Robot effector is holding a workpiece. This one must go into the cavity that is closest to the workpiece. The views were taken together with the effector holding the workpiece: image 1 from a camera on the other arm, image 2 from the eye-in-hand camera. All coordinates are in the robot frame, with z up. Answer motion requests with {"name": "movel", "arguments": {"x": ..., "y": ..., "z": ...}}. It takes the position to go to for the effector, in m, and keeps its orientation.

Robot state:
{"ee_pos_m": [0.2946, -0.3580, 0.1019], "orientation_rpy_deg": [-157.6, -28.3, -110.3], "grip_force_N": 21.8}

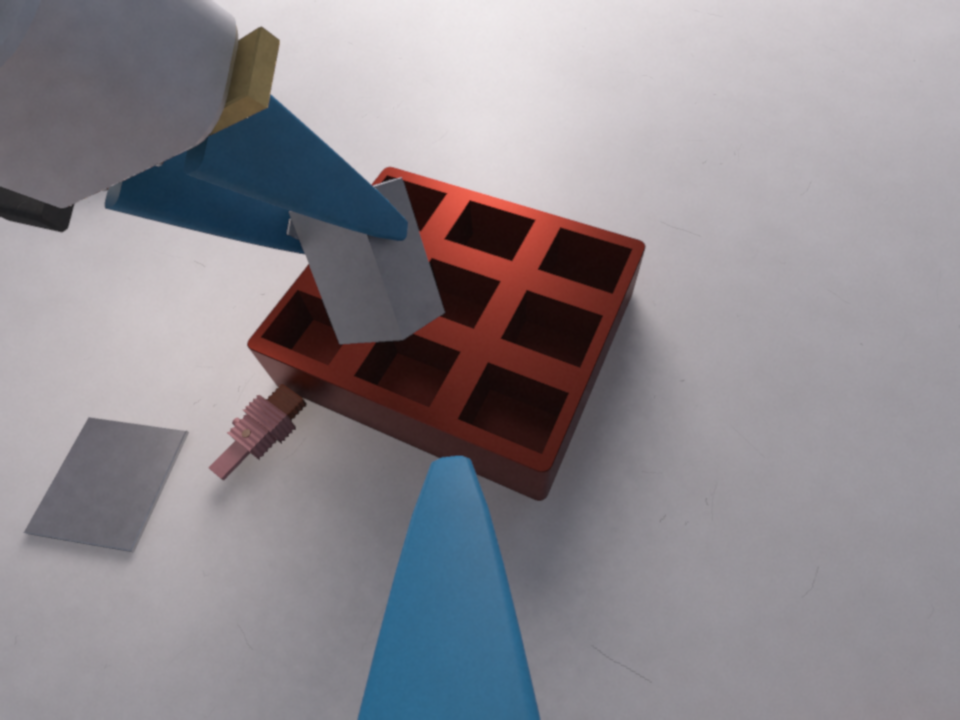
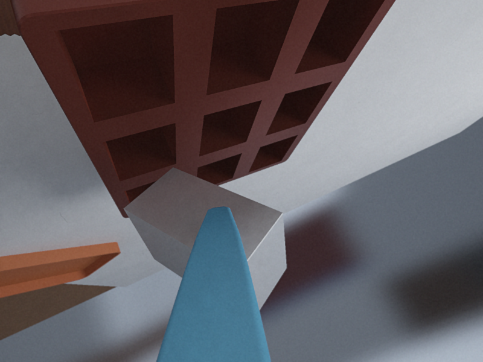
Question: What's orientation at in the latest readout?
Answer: [-157.6, -28.3, -110.3]
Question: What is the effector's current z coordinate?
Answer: 0.1019 m
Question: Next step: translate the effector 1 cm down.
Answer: {"name": "movel", "arguments": {"x": 0.2946, "y": -0.3580, "z": 0.0919}}
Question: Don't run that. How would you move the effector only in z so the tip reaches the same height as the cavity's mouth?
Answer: {"name": "movel", "arguments": {"x": 0.2946, "y": -0.3580, "z": 0.0681}}
